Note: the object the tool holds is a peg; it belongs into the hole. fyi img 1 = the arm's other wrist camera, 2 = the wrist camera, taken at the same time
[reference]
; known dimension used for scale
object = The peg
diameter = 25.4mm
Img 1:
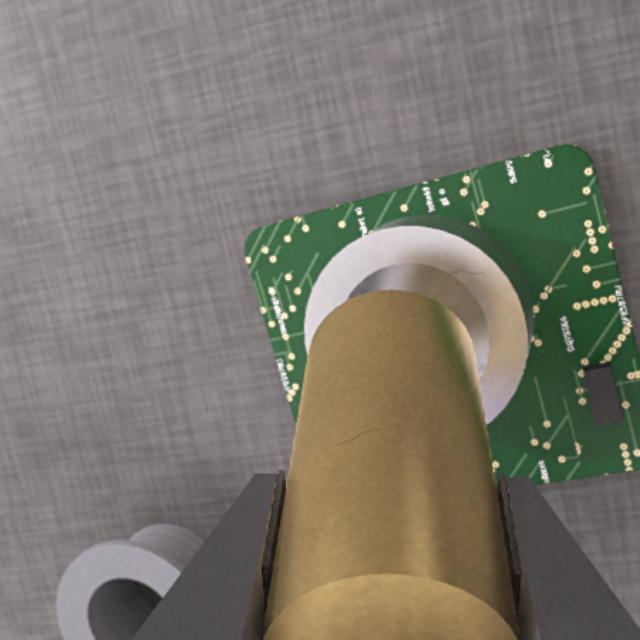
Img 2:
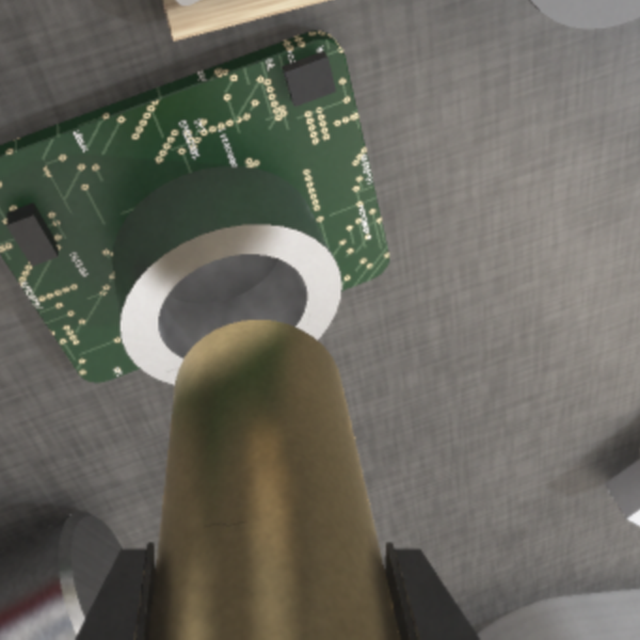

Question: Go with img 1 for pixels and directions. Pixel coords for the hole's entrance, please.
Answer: (412, 338)

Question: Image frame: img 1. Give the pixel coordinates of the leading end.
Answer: (391, 363)

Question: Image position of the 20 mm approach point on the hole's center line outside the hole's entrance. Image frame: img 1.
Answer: (384, 373)

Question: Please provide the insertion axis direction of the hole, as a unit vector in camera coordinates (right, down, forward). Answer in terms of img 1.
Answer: [0.27, -0.21, 0.94]

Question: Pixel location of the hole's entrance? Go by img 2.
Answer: (234, 312)

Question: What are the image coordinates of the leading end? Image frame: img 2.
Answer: (258, 393)

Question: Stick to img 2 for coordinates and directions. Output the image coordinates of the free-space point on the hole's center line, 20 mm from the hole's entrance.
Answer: (265, 417)

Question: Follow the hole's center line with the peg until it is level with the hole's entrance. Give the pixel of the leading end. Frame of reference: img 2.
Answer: (234, 313)

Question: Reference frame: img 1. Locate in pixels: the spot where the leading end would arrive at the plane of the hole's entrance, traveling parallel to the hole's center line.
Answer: (412, 337)

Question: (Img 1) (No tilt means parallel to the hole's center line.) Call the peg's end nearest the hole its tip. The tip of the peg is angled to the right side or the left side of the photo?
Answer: It is angled to the left side.

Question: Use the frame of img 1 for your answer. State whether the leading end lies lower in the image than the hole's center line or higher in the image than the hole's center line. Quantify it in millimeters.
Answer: Higher, 0.3 mm

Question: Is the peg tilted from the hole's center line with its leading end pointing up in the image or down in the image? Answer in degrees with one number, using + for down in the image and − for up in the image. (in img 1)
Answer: -15.3
